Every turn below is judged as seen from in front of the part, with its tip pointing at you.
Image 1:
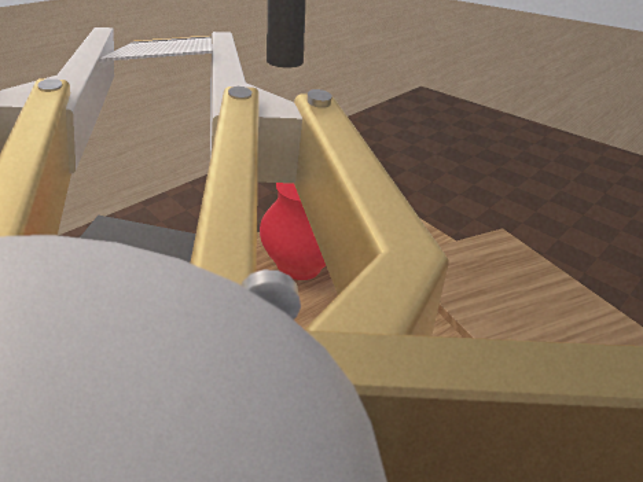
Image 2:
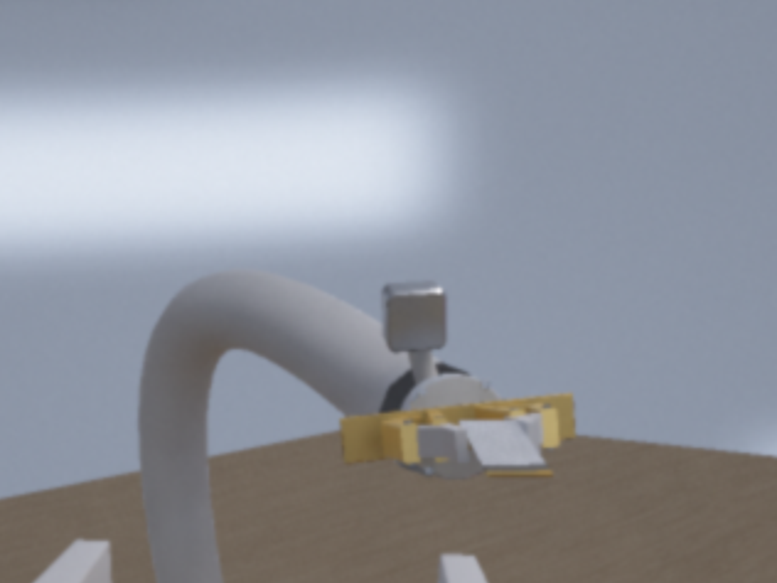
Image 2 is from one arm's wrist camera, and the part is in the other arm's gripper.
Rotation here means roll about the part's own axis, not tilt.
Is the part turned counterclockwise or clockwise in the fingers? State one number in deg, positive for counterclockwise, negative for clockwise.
-6
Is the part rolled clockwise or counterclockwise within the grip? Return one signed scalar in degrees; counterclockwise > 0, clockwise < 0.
-6
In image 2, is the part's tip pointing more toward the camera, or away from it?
toward
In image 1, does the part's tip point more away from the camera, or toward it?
away
